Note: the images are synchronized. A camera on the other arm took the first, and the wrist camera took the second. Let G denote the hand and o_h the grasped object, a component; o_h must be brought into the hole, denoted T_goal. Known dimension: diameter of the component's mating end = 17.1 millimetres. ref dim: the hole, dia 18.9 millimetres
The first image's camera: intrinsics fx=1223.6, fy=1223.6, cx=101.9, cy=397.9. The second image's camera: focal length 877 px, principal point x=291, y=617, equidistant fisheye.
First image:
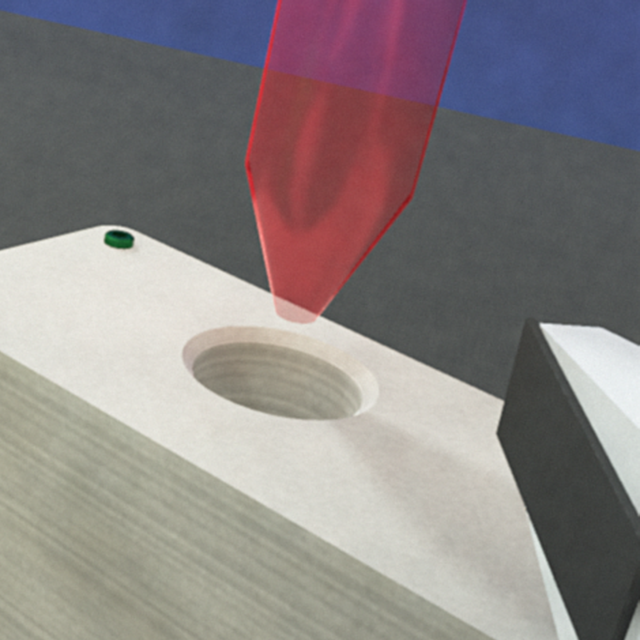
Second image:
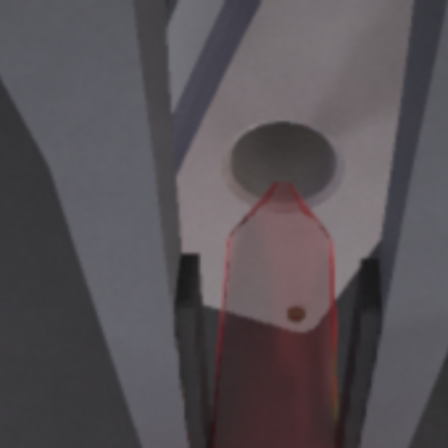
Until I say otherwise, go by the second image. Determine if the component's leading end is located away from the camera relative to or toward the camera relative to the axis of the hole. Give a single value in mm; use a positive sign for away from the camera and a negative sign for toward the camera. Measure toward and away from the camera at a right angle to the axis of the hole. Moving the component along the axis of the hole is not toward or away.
-0.3
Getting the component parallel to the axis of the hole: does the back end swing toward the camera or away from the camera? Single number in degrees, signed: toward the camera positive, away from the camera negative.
0
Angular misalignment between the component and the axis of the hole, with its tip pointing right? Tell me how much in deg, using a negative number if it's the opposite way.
0
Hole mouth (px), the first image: x=279, y=369
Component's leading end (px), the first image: x=295, y=315
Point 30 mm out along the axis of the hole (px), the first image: x=343, y=99
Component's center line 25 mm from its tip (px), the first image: x=351, y=82
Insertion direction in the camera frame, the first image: [-0.14, 0.87, 0.47]
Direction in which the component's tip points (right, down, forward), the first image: [-0.14, 0.87, 0.47]
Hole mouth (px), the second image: x=283, y=168
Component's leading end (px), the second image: x=282, y=190
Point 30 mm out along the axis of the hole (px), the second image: x=278, y=286
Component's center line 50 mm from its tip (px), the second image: x=274, y=423
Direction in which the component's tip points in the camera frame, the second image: [0.02, -0.92, 0.39]
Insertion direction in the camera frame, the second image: [0.02, -0.92, 0.39]
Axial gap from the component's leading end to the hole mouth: 6.7 mm
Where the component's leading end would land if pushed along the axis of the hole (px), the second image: x=283, y=167
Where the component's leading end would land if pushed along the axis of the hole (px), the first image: x=282, y=370
